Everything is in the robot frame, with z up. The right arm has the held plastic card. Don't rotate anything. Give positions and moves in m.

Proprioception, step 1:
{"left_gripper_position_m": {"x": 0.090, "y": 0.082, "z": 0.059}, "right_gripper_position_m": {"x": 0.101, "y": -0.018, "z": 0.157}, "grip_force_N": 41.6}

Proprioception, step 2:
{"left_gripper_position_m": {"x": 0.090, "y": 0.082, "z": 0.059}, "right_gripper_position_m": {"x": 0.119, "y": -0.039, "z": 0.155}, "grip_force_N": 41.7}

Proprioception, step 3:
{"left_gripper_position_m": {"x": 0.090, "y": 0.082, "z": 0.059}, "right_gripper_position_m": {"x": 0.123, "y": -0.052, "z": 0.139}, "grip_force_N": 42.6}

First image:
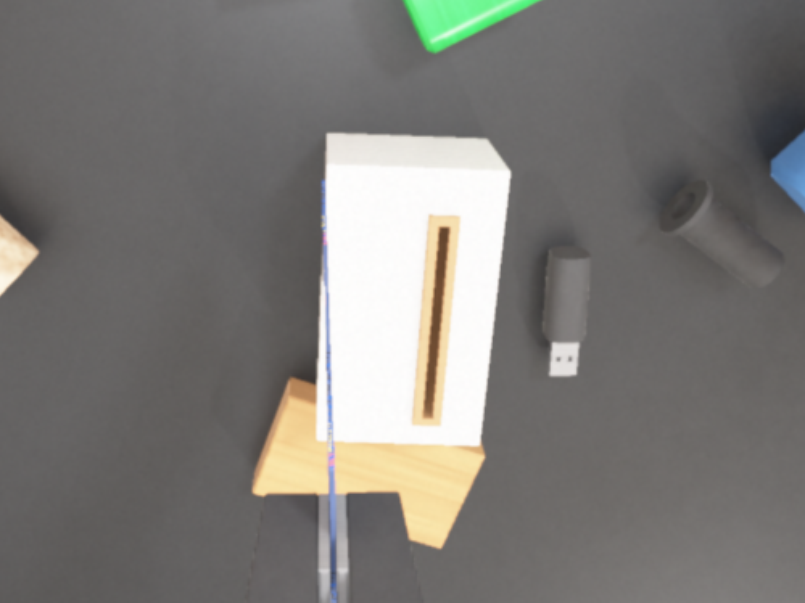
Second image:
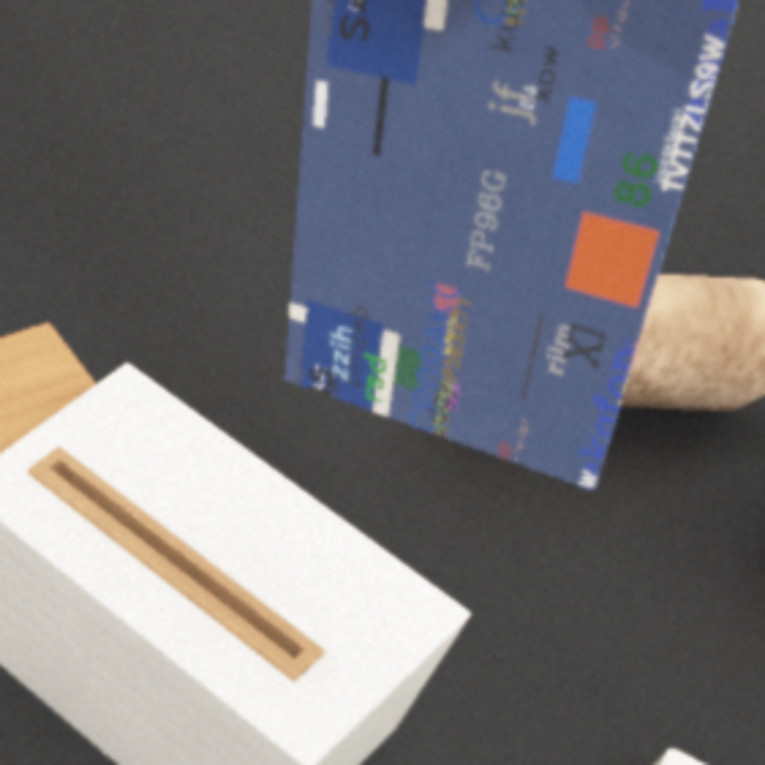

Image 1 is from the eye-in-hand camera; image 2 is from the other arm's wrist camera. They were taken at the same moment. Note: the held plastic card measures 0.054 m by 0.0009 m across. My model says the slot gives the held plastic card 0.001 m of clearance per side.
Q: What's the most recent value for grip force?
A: 42.6 N
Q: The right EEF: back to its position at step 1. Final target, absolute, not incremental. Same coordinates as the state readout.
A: {"x": 0.101, "y": -0.018, "z": 0.157}
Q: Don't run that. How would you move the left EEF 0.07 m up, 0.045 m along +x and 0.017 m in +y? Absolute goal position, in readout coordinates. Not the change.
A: {"x": 0.135, "y": 0.099, "z": 0.129}
